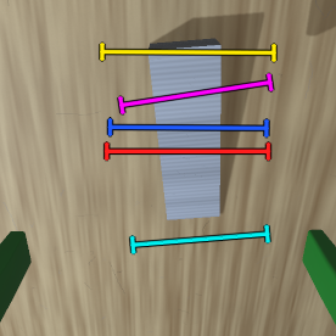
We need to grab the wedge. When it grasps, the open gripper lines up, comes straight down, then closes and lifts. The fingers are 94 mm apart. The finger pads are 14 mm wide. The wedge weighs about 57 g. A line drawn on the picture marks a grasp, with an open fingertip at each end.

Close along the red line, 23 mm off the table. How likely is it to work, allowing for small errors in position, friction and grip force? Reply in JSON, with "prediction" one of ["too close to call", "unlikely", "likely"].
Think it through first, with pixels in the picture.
Open fingertips: [106, 151] and [268, 151]
Way in: clear.
Between the pads: nothing. They close 6 mm short of it.
Answer: {"prediction": "unlikely"}
